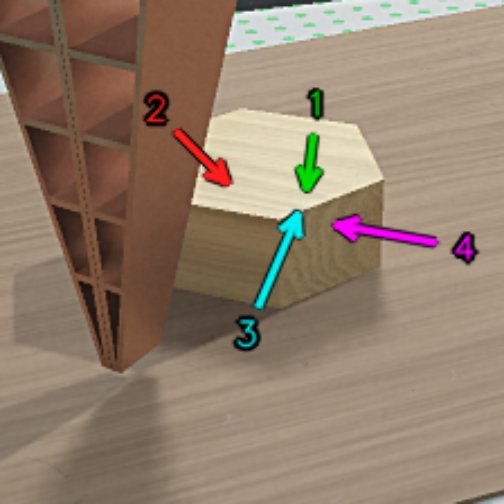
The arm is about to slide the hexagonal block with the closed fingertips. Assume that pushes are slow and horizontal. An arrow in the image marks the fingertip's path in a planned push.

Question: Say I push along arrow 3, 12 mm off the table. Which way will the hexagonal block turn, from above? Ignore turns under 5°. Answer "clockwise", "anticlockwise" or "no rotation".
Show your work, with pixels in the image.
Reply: The push goes from (258, 305) to (297, 215).
In the image, it goes mostly up.
The center of mass is at (259, 202). Projected to the push's height, it's at (259, 210).
The push's line passes right of the center of mass.
Pushing up, right of the center of mass, turns it counterclockwise.
Answer: anticlockwise
